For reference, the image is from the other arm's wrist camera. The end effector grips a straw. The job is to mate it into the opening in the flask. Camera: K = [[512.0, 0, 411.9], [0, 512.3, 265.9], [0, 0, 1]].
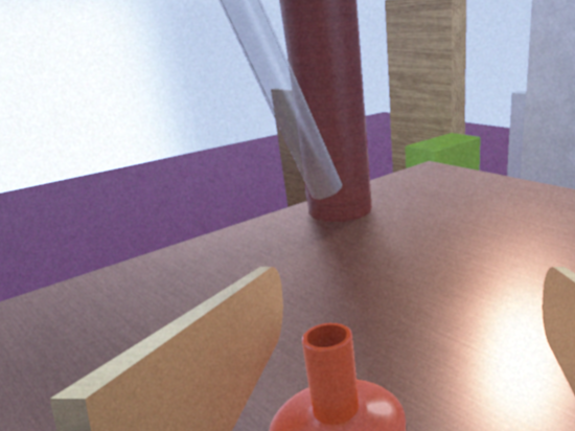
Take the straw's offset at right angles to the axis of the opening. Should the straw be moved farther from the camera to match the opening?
Yes

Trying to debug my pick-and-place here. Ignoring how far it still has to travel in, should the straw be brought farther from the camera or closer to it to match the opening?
Farther

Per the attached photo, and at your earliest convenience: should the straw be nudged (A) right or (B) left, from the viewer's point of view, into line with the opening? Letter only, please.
B

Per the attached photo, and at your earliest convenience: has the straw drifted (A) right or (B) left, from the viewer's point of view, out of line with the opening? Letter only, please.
A

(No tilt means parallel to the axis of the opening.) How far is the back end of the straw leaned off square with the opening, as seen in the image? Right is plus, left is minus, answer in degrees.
-17°

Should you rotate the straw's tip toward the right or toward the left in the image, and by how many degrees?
Toward the left, 17°

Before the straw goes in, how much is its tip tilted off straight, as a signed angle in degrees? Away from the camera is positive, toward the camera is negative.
+5°
